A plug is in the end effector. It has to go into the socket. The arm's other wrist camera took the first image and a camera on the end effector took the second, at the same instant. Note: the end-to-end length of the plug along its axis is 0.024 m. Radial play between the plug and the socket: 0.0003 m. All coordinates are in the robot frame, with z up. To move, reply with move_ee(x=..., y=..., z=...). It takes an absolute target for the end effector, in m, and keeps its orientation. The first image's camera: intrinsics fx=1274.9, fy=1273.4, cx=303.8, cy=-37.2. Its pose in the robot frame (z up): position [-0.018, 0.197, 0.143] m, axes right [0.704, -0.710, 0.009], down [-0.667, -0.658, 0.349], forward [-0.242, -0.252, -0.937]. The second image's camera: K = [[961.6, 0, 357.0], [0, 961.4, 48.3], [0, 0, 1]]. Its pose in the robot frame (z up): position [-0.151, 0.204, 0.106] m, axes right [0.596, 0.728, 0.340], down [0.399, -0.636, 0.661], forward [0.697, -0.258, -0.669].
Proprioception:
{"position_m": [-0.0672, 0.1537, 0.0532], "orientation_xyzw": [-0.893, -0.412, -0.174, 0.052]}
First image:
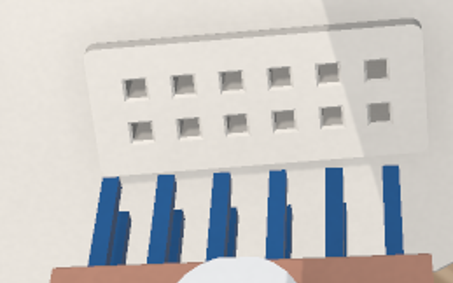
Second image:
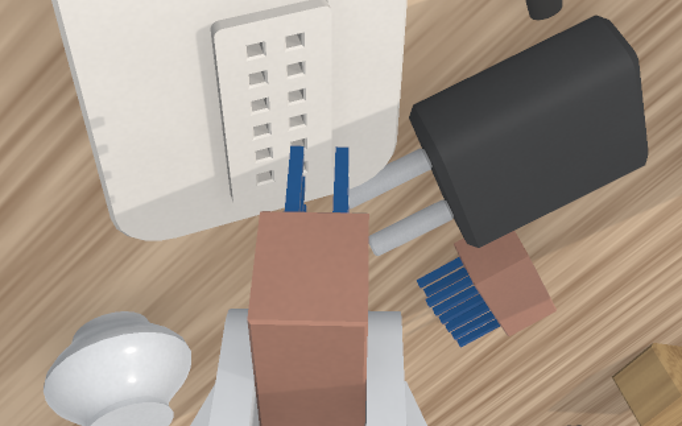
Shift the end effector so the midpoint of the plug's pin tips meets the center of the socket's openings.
move_ee(x=-0.0671, y=0.1538, z=0.0347)
